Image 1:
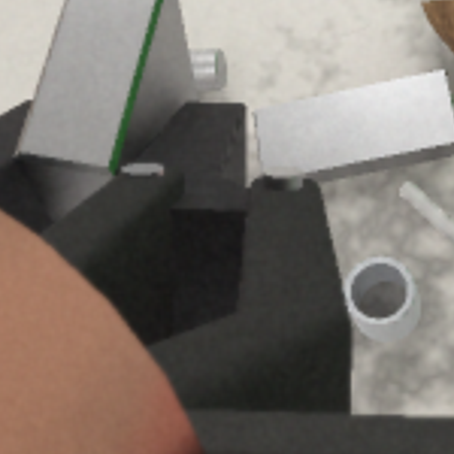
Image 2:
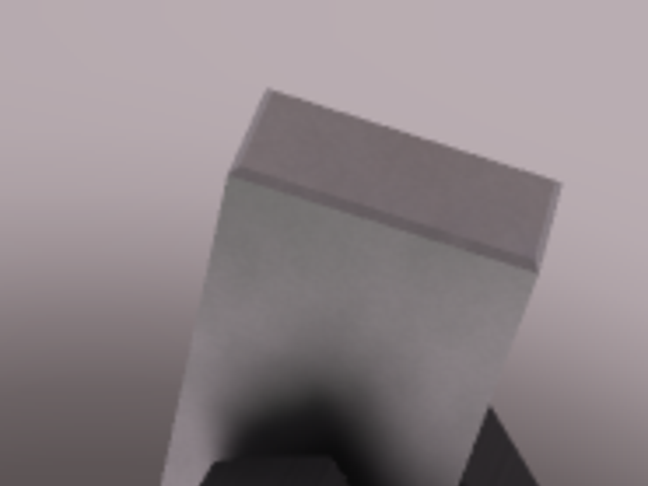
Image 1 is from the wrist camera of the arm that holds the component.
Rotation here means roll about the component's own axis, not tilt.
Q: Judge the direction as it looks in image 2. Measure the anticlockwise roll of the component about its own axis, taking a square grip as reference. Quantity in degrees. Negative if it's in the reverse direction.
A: 8

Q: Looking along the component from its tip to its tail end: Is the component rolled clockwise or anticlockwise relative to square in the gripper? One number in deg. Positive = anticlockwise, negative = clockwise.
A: 8

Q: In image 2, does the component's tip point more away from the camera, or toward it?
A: toward

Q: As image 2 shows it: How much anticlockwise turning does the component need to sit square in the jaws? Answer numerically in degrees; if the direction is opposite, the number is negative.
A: -8
